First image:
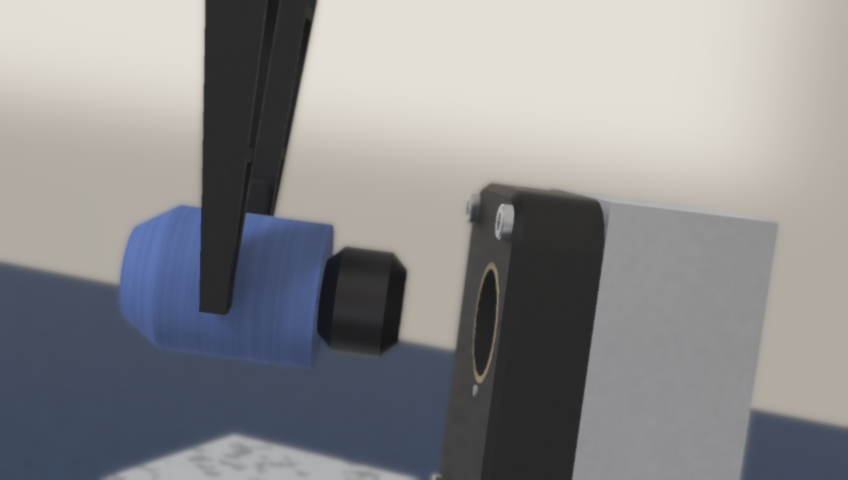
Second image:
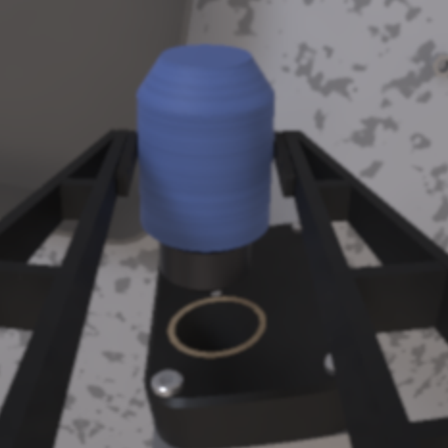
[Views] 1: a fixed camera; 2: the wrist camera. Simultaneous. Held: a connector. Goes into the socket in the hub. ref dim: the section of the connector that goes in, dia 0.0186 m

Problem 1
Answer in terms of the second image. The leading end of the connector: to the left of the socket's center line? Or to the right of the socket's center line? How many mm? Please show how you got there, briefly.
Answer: Leading end at [204, 275], socket at [216, 325]
Gap along the axis ≈ 14.9 mm
Pushed straight in, it lands at [213, 329]
Its miss has a component of 3.6 px to the left
Scale that way ≈ 4.61 px/mm
Offset = 3.6 / 4.61 = 0.8 mm
=> left, 0.8 mm
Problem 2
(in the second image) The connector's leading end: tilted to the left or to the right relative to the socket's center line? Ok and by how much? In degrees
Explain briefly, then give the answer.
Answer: Leading end at [204, 275]
30 mm back along its center line: [205, 144]
If it were straight, that would be at [183, 145]
The difference has a component of 22.0 px to the right
At about 5.31 px/mm, that's 22.0 / 5.31 = 4.1 mm
Its back end leans asin(4.1 / 30) = 8° that way, so its leading end points to the left
=> left, 8°
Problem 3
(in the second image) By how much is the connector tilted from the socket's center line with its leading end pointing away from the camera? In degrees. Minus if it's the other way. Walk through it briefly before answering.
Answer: If it were straight, the connector would be seen about 56° from end-on
It's seen about 56° from end-on
Its back end leans 56 - 56 = 0°
=> 0
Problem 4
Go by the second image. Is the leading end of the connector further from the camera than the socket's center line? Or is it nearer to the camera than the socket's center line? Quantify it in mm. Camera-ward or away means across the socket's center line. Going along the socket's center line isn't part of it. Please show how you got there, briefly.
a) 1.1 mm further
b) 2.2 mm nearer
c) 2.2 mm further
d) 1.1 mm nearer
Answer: The second image: leading end at [204, 275], socket at [216, 325]
The first image: leading end at [402, 306], socket at [485, 322]
Let g be the gap along the axis, d the offset away from the second image's camera, and s the offset to the right in the second image
s ≈ -0.8 mm
In the second image it looks 10.9 mm out along the axis: 0.78 g + 0.62 d = 10.9
In the first image it looks -1.1 mm across the axis (down is positive): 1.0 d - 0.05 s = -1.1
Solving: g = 14.9 mm, d = -1.1 mm
=> d
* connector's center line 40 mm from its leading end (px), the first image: [175, 276]
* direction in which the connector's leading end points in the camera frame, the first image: [0.99, 0.13, -0.01]
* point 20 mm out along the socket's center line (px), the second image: [204, 251]
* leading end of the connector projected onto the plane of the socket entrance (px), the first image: [486, 316]
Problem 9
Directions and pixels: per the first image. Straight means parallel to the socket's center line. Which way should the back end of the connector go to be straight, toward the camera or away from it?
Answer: Toward the camera, by 8°.
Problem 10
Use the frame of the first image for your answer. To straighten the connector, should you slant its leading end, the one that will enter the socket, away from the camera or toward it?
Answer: away
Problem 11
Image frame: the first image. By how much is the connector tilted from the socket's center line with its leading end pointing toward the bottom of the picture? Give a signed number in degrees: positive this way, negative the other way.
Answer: 1
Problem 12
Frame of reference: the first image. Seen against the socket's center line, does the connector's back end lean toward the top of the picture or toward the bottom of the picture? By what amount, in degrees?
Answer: up, 1°
